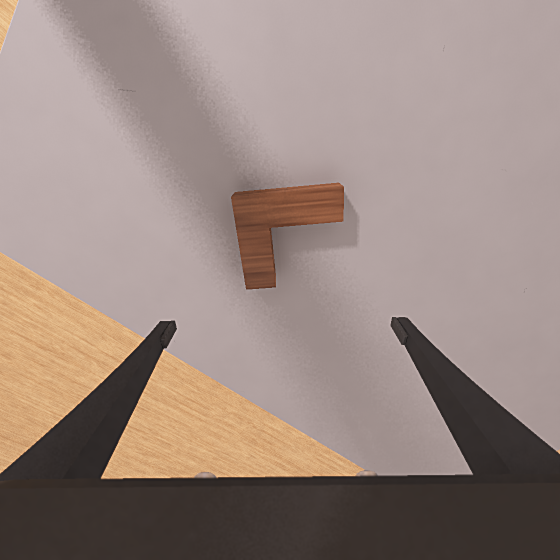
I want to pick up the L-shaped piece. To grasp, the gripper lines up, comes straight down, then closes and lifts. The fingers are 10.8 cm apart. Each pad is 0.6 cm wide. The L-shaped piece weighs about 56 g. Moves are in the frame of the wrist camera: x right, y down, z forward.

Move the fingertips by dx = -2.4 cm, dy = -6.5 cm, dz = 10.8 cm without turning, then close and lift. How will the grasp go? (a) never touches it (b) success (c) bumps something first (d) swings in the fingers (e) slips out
b

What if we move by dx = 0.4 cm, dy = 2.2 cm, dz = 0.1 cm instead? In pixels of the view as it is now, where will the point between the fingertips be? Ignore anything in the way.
(291, 365)

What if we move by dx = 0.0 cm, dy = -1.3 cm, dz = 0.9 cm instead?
(283, 295)
